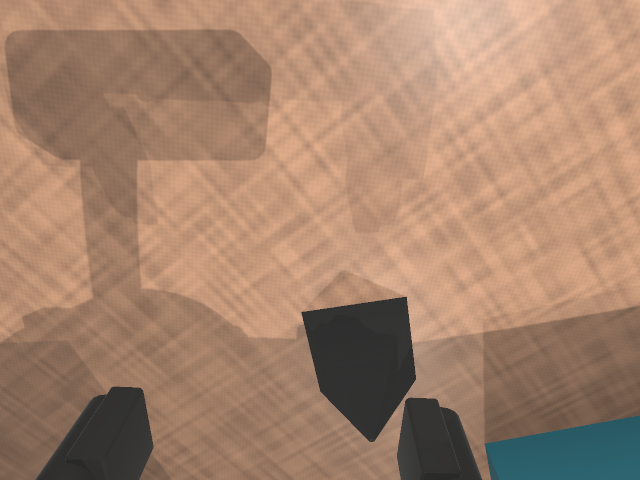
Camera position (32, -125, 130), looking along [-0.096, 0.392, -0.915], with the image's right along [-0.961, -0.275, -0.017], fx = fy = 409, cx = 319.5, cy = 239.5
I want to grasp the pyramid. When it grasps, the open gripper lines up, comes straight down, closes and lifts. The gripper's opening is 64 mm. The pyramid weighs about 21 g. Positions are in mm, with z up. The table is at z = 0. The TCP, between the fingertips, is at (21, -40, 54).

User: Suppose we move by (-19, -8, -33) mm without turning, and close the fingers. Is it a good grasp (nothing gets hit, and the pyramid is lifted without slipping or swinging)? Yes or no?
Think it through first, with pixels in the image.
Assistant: Open fingertips: (250, 332) and (447, 339)
Their height above the table: 21 mm
Way in: clear.
The fingers overlap it by 2 mm from their tips.
They meet a corner or a slope.
That's too steep for friction to hold.
Answer: No
